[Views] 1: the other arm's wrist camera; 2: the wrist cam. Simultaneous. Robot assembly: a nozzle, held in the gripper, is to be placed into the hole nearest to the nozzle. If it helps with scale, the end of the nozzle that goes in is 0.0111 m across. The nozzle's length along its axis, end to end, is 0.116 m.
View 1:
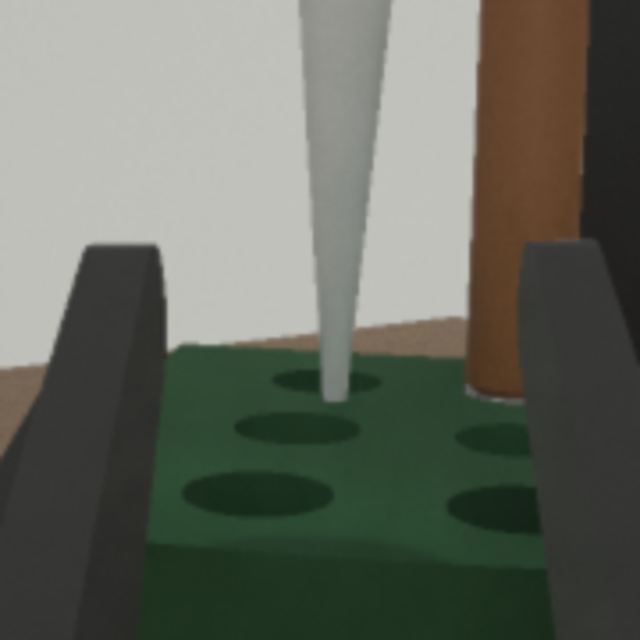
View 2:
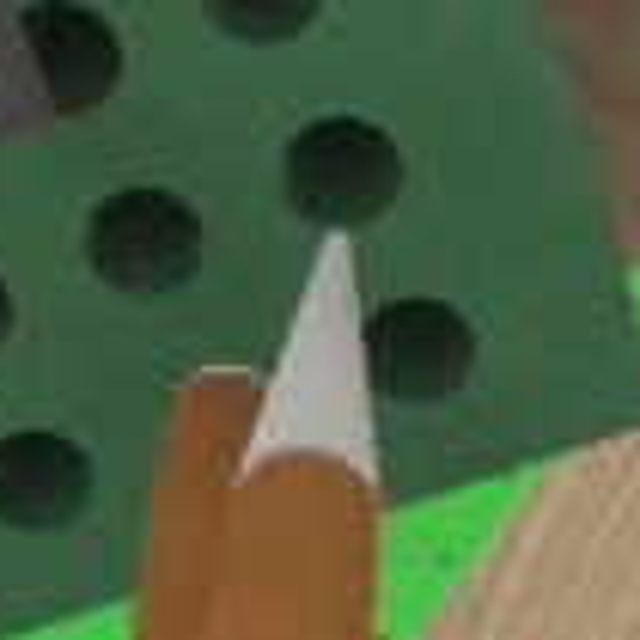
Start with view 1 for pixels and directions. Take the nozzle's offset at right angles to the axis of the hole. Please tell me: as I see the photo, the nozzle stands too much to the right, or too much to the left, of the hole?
Too much to the right
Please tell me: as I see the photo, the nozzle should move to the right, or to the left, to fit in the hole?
To the left
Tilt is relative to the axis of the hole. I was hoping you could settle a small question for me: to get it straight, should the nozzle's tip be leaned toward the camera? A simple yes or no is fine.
Yes
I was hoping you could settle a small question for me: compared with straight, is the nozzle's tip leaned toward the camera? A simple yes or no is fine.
No
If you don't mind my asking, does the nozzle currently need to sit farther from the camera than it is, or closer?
closer
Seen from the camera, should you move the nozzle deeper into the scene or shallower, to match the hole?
Shallower
